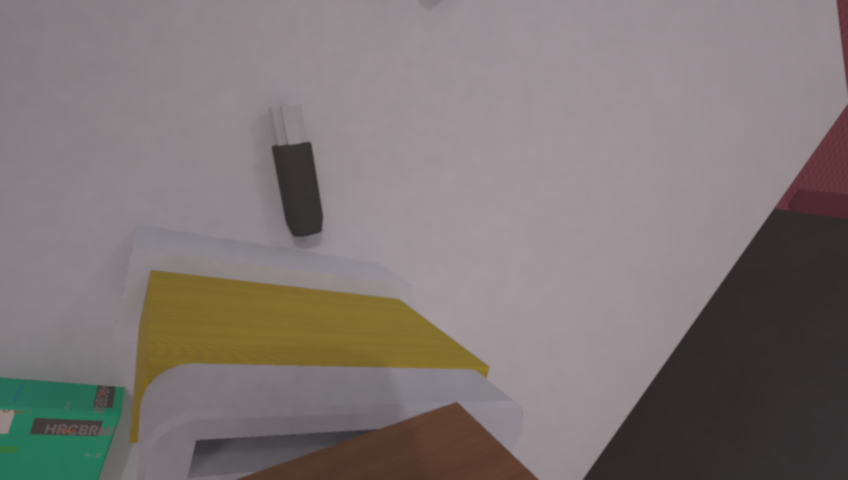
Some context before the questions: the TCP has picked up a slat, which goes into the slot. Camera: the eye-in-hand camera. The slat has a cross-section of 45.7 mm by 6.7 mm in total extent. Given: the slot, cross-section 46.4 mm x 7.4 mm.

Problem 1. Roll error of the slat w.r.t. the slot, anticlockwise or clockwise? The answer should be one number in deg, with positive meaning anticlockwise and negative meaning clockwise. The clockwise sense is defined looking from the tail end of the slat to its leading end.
17

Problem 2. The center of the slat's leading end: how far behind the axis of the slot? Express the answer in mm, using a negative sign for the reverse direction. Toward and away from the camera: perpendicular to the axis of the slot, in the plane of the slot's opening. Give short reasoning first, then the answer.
Leading end at (356, 451), slot at (317, 449)
Gap along the axis ≈ 8.1 mm
Pushed straight in, it lands at (342, 426)
Its miss has a component of 4.8 px toward the viewer
Scale that way ≈ 3.83 px/mm
Offset = 4.8 / 3.83 = 1.3 mm
So: -1.3

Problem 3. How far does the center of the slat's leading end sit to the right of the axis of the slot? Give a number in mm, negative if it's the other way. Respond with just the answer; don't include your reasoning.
6.1
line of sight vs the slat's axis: 44°
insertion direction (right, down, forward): [-0.49, -0.23, 0.84]
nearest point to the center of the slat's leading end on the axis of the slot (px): (330, 475)
